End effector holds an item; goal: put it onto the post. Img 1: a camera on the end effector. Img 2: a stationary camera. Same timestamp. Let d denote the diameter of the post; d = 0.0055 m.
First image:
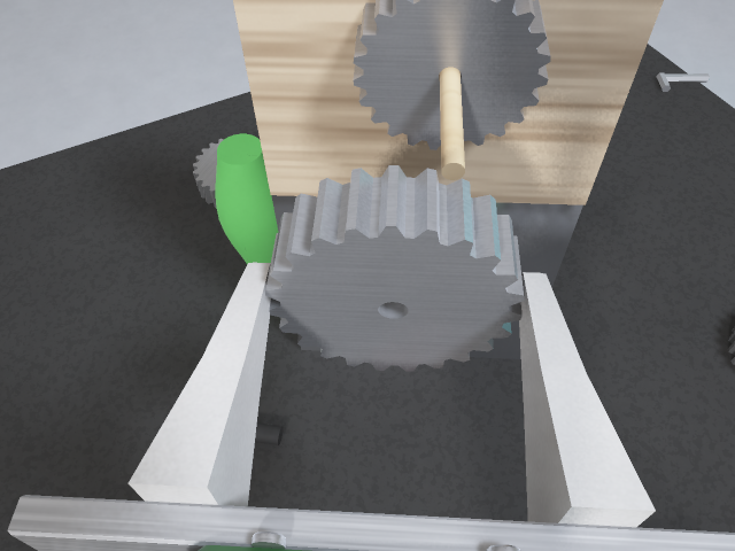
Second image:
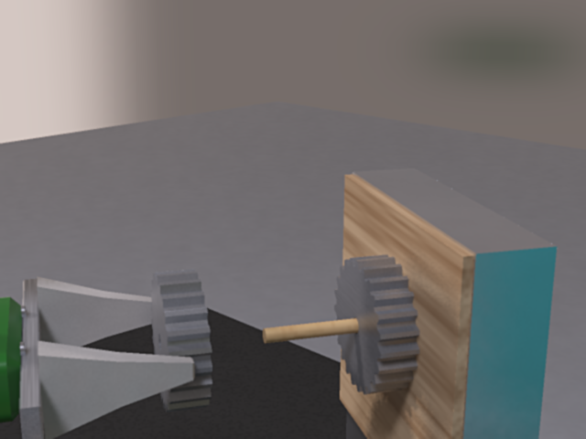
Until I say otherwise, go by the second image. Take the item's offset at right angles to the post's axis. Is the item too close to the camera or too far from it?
Too far
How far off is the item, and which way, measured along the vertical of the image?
2 mm toward the top
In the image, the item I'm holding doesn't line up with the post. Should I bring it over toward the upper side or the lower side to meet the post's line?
lower
